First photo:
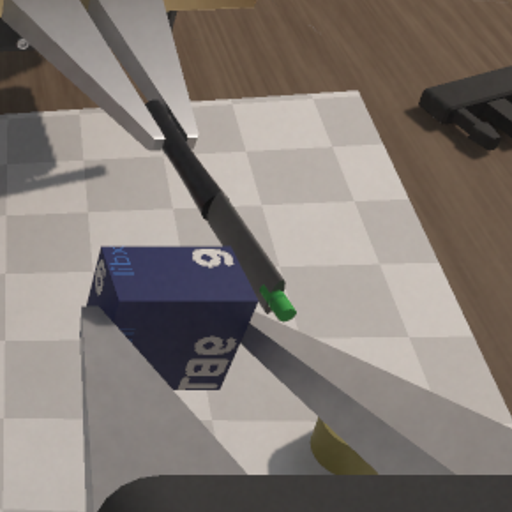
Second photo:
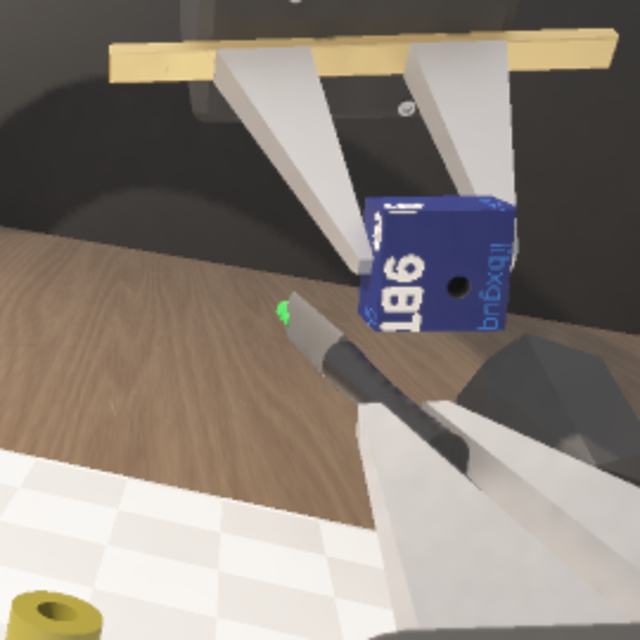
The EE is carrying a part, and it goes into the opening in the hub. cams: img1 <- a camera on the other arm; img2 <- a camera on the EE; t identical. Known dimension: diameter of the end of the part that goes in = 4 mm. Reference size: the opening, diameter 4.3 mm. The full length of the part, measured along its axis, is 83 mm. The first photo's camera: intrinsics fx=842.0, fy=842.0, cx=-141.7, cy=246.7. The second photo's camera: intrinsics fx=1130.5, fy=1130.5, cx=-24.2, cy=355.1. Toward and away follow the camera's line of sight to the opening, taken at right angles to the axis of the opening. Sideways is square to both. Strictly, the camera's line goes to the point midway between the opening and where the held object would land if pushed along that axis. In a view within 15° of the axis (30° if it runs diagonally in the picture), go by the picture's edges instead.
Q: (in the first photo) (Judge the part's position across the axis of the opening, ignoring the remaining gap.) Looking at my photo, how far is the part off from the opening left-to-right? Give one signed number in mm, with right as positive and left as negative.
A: +27.0 mm
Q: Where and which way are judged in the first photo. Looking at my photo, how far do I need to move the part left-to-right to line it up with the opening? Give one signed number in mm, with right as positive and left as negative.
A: -27.0 mm
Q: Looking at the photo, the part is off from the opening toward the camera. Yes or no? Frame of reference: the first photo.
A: No
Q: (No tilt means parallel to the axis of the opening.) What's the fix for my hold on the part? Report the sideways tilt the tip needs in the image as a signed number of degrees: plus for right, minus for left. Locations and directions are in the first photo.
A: -4.6°
